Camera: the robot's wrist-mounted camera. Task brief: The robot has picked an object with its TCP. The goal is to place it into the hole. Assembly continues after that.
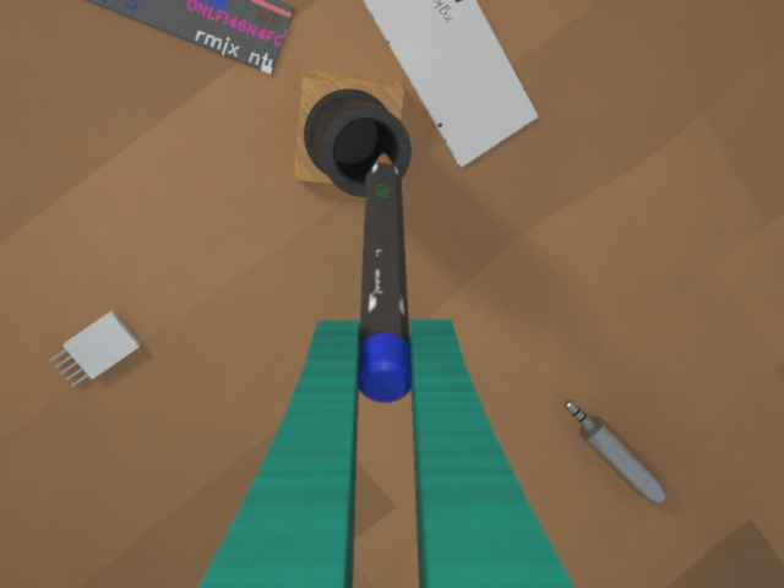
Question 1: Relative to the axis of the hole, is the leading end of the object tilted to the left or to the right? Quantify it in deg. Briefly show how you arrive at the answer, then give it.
Leading end at (383, 153)
50 mm back along its center line: (384, 250)
If it were straight, that would be at (425, 189)
The difference has a component of 39.0 px to the left
At about 4.94 px/mm, that's 39.0 / 4.94 = 7.9 mm
Its back end leans asin(7.9 / 50) = 9° that way, so its leading end points to the right
Final answer: right, 9°
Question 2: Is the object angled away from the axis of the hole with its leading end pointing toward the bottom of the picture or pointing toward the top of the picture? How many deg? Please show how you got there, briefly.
Leading end at (383, 153)
50 mm back along its center line: (384, 250)
If it were straight, that would be at (425, 189)
The difference has a component of 62.4 px toward the bottom of the picture
At about 4.91 px/mm, that's 62.4 / 4.91 = 12.7 mm
Its back end leans asin(12.7 / 50) = 15° that way, so its leading end points toward the top of the picture
Final answer: up, 15°
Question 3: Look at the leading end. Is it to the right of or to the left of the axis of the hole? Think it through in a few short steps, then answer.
Leading end at (383, 153), hole at (366, 152)
Gap along the axis ≈ 2.2 mm
Pushed straight in, it lands at (382, 152)
Its miss has a component of 15.6 px to the right
Scale that way ≈ 3.82 px/mm
Offset = 15.6 / 3.82 = 4.1 mm
Final answer: right
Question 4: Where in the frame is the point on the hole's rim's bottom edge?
(367, 183)
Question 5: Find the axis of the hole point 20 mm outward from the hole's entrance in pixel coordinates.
(379, 164)
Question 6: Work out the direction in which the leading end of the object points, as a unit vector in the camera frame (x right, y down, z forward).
[-0.02, -0.54, 0.84]
